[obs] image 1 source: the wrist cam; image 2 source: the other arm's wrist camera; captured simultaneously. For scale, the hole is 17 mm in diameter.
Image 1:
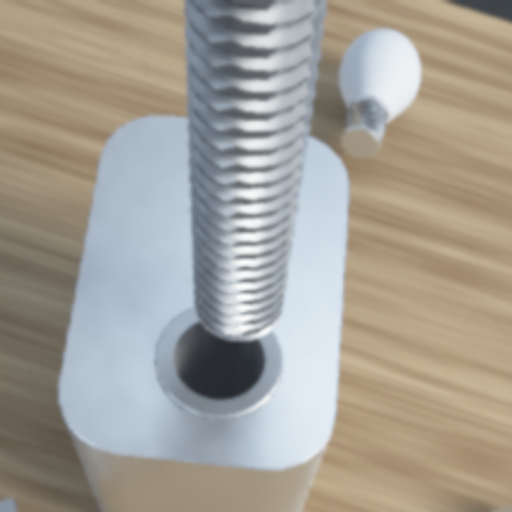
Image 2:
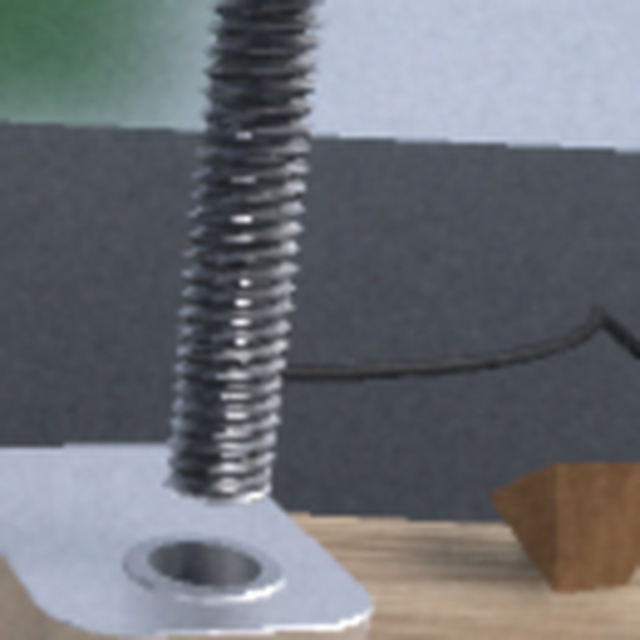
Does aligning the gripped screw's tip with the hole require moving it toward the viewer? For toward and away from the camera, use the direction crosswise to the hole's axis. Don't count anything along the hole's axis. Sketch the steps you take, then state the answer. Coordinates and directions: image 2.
Image 2: tip at (216, 489), hole at (204, 564)
Image 1: tip at (238, 305), hole at (219, 358)
Let g be the gap along the axis, d the offset away from image 2's camera, and s the offset to the right in image 2
s ≈ 0.2 mm
In image 2 it looks 11.1 mm out along the axis: 0.92 g + 0.38 d = 11.1
In image 1 it looks 9.3 mm out along the axis: 0.48 g + 0.78 d - 0.4 s = 9.3
Solving: g = 9.5 mm, d = 6.2 mm
Answer: Yes
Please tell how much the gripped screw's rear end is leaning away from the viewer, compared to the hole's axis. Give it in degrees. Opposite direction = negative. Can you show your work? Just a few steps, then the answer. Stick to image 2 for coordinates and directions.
If it were straight, the gripped screw would be seen about 70° from end-on
It's seen about 73° from end-on
Its rear end leans 73 - 70 = 3° away from the viewer, so its tip points toward the viewer
Answer: 3
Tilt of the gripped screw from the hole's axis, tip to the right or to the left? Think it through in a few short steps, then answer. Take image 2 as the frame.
Tip at (216, 489)
50 mm back along its center line: (253, 141)
If it were straight, that would be at (268, 145)
The difference has a component of 14.9 px to the left
At about 7.44 px/mm, that's 14.9 / 7.44 = 2.0 mm
Its rear end leans asin(2.0 / 50) = 2° that way, so its tip points to the right
Answer: Right
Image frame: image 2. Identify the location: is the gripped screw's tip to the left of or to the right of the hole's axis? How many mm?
Right, 0.2 mm
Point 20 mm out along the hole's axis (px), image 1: (222, 296)
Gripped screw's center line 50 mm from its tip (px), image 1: (253, 40)
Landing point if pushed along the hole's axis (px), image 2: (208, 549)
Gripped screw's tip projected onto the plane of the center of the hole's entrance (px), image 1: (236, 333)
